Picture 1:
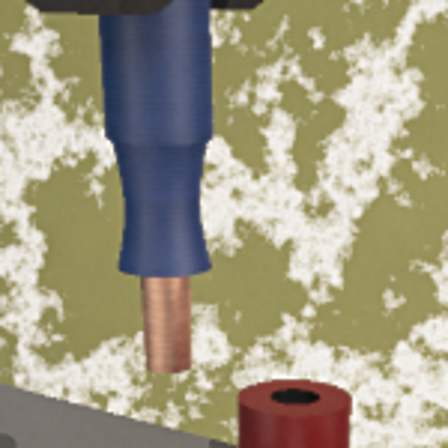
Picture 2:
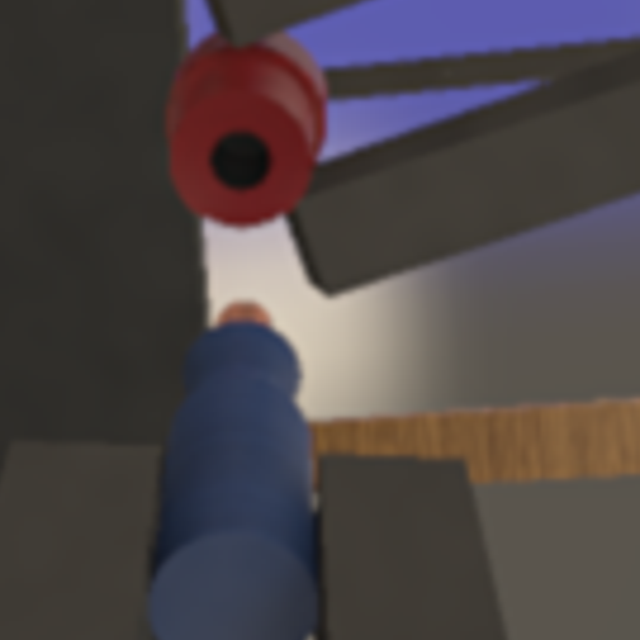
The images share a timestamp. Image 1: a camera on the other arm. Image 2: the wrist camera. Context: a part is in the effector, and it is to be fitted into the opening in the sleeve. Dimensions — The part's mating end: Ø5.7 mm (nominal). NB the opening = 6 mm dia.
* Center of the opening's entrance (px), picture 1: (295, 396)
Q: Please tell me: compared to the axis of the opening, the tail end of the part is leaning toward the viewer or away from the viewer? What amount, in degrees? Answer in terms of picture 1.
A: 1° toward
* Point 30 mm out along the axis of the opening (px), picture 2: (225, 263)
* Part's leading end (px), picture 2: (244, 326)
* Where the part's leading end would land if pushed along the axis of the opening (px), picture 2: (245, 320)
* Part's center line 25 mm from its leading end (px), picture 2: (240, 433)
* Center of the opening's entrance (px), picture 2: (240, 160)
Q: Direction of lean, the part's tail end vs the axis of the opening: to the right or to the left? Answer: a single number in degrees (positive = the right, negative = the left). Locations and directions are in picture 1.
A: -1
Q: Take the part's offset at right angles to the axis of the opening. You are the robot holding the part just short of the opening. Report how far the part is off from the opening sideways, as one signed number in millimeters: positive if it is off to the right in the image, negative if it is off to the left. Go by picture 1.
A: -15.0 mm
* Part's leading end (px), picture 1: (168, 366)
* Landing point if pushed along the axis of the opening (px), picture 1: (169, 379)
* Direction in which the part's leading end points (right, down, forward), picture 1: [-0.02, 0.91, 0.41]
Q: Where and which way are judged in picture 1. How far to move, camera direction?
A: 6.0 mm toward the camera.
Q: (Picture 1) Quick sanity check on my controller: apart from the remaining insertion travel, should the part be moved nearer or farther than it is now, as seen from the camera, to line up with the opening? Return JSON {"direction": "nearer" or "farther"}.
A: {"direction": "nearer"}
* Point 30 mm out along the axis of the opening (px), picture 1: (301, 131)
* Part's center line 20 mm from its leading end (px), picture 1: (162, 199)
